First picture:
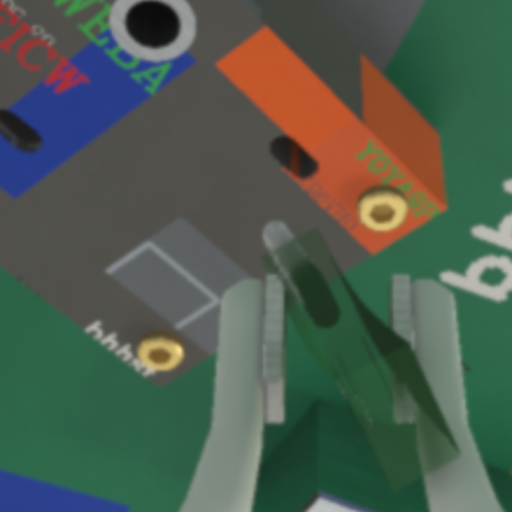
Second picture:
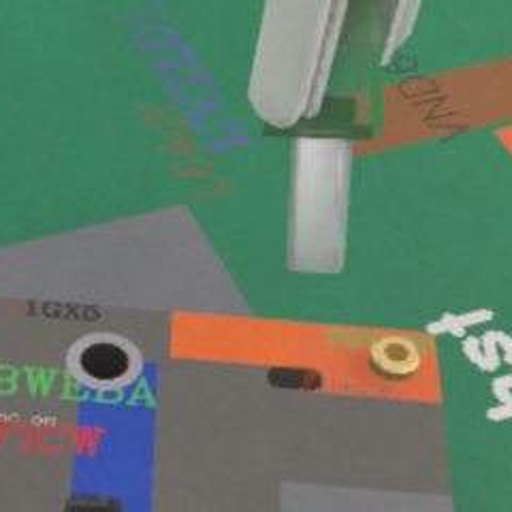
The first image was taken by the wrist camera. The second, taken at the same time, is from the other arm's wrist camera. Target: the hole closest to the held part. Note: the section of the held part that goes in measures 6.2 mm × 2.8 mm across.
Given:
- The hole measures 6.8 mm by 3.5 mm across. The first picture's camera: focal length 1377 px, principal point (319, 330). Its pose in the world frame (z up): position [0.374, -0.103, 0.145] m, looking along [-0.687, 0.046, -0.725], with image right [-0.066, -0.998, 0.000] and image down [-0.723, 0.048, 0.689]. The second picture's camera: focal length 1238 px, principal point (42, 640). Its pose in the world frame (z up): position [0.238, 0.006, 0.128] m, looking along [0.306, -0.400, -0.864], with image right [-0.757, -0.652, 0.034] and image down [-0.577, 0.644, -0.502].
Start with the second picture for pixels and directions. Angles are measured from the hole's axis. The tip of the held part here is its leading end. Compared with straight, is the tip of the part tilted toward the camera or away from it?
The tip is tilted 22.4° toward the camera.
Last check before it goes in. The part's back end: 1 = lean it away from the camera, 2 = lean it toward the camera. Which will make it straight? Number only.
2
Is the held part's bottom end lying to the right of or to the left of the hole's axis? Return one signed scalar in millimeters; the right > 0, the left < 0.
-1.4
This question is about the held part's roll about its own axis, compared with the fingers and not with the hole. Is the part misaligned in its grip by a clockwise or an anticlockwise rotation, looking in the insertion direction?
Anticlockwise
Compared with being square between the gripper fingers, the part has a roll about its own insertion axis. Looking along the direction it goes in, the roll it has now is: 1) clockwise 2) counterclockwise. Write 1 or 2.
2
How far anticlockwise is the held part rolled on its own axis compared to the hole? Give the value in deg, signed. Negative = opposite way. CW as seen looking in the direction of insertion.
-18.3
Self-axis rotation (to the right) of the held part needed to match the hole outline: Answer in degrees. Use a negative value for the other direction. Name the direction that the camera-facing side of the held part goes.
18.3
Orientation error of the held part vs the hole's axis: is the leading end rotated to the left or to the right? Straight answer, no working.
Right
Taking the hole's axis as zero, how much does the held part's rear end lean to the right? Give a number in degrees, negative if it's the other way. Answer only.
-12.8
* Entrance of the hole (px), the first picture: (293, 157)
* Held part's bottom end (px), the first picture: (281, 245)
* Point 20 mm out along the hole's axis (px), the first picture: (290, 271)
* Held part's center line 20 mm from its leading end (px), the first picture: (326, 310)
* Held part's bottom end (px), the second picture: (314, 268)
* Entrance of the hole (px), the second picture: (295, 377)
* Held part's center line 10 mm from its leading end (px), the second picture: (320, 172)
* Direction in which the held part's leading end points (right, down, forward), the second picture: [0.06, 0.82, 0.57]
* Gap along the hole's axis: 17.1 mm
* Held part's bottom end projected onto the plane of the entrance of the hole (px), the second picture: (282, 376)
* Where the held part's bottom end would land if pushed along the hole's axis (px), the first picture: (284, 149)
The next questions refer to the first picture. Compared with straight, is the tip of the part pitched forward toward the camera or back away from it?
The tip is pitched back away from the camera.
